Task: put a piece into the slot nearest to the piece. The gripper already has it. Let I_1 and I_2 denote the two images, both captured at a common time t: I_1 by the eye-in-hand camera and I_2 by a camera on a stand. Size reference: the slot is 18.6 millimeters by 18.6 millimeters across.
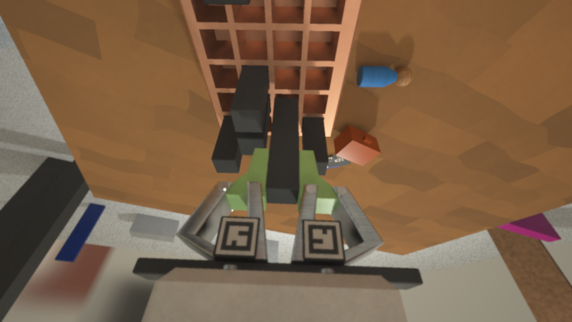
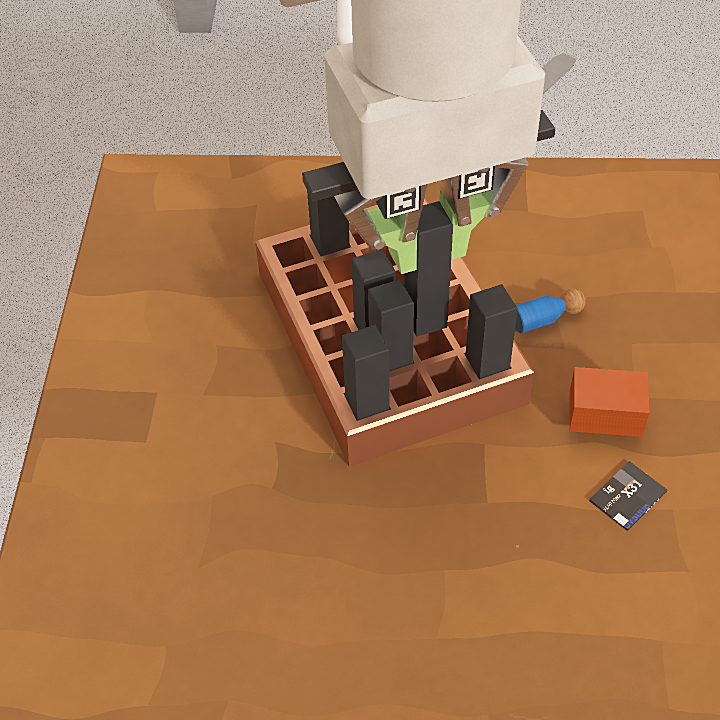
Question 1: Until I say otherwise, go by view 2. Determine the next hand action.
Move the piece 2.9 mm right and 5.2 mm towards the camera. Then slide it straight in.

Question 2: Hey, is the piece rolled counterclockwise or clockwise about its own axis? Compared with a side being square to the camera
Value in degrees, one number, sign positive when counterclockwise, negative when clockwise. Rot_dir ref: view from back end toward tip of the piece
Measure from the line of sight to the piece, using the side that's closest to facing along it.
23.3
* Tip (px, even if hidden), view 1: (286,106)
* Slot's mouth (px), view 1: (287,103)
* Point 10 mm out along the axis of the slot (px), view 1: (286,112)
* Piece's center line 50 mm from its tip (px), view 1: (283,159)
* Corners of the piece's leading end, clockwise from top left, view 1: (275,97), (297,98), (296,115), (275,114)
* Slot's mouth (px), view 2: (430,342)
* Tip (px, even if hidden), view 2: (425,321)
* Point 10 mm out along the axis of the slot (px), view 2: (430,330)
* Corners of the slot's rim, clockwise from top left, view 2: (407,335), (439,324), (454,350), (421,360)
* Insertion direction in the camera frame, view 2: [0.02, 0.62, 0.79]
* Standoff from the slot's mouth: 11.2 mm
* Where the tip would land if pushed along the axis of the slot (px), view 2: (425,334)
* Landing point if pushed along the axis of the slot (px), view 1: (286,97)

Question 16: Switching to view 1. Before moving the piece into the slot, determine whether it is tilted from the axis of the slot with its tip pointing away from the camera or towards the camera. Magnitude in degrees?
0.0°
